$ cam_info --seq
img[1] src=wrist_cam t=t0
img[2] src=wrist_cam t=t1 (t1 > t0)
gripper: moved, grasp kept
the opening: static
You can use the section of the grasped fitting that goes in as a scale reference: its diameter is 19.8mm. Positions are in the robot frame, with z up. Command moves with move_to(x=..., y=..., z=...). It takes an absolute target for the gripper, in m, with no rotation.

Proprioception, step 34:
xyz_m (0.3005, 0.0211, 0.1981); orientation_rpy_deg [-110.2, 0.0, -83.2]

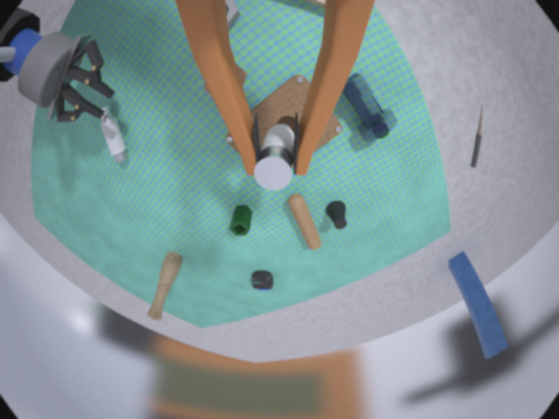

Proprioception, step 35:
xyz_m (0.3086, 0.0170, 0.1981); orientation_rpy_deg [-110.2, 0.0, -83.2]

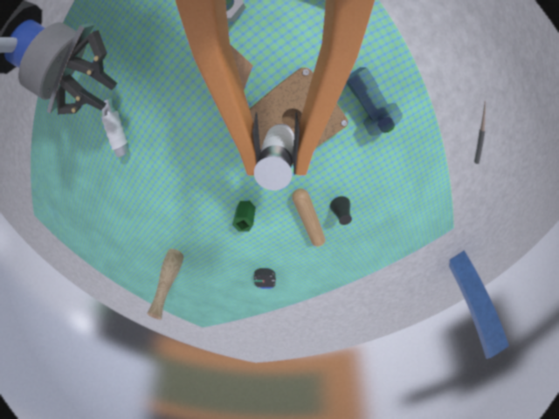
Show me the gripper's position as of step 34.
(0.3005, 0.0211, 0.1981)

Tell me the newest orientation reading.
[-110.2, 0.0, -83.2]

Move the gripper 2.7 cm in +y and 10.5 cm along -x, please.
move_to(x=0.2036, y=0.0440, z=0.1981)
